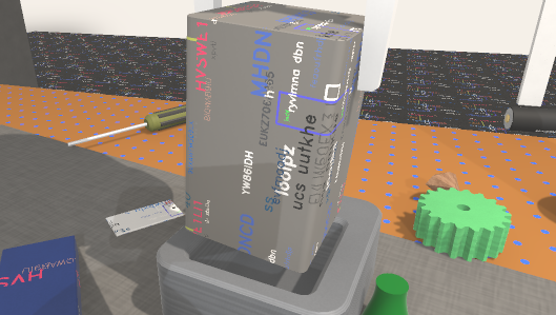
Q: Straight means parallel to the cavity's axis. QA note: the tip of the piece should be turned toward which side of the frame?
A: Right
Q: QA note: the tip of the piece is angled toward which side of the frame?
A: Left
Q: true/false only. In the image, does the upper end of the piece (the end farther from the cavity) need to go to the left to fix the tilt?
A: true
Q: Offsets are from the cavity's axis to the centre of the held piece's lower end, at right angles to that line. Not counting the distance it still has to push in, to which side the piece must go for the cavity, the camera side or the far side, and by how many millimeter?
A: To the camera side, 1.2 mm.
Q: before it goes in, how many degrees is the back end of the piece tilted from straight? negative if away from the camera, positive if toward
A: +3°
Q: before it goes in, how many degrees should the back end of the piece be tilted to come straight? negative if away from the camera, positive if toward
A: -3°
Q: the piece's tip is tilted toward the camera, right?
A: no
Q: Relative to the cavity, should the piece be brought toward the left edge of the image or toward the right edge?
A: It should be brought toward the right edge.
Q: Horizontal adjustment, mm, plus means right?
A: 1.4 mm
